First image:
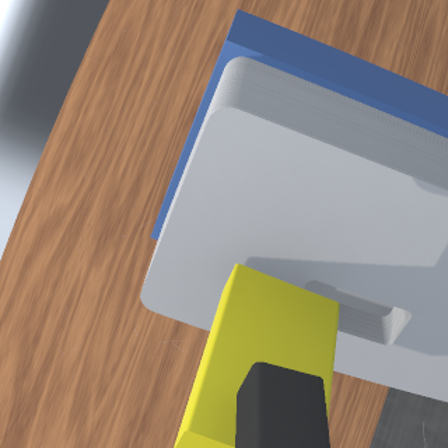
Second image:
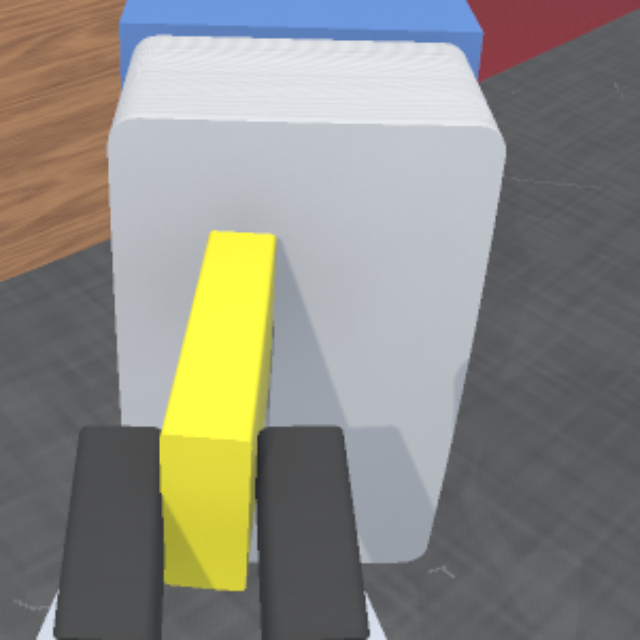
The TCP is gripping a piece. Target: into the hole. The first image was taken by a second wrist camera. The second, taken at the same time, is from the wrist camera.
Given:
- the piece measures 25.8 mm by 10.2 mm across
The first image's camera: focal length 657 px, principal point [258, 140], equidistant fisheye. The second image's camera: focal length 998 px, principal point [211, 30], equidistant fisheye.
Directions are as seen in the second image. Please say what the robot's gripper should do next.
Tilt the piece's rear end 4.0° to the right and 4.4° away from the viewer, pivoting on its tip. Shift the piece 18.7 mm away from the viewer. Then slide it straight in.

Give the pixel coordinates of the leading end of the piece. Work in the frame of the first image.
[281, 298]

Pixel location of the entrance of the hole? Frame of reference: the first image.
[351, 314]

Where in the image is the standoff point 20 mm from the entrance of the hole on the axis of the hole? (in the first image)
[356, 373]

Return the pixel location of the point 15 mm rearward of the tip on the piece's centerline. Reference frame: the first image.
[271, 344]

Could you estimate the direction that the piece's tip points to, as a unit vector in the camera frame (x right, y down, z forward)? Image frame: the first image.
[0.16, -0.47, 0.87]

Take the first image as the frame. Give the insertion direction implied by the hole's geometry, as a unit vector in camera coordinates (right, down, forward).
[0.06, -0.44, 0.90]

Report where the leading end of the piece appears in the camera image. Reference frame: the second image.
[240, 304]

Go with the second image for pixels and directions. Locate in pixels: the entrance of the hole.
[234, 378]

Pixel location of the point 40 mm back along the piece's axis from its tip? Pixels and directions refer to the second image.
[211, 478]

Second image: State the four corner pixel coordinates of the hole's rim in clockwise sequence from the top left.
[198, 312], [275, 315], [267, 437], [197, 434]

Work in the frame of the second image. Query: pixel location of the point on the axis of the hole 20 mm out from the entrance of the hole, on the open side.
[231, 463]

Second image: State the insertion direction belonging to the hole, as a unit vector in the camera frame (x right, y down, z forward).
[0.05, -0.37, 0.93]

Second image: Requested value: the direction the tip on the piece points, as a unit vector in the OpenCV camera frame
[0.11, -0.30, 0.95]

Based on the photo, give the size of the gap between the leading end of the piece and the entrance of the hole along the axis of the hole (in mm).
3.4 mm

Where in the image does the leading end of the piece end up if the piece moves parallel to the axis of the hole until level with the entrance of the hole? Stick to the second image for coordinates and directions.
[241, 291]

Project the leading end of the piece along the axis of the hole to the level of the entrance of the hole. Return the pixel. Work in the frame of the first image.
[281, 288]

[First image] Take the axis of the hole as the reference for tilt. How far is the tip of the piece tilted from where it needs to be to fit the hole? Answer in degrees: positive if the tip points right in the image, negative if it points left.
+5.7°

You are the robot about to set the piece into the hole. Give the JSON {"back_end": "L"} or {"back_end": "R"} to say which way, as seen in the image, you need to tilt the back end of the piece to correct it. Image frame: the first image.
{"back_end": "R"}

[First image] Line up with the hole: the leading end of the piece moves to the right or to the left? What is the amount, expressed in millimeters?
right, 16.7 mm

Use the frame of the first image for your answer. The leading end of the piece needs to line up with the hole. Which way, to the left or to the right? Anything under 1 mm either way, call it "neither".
right
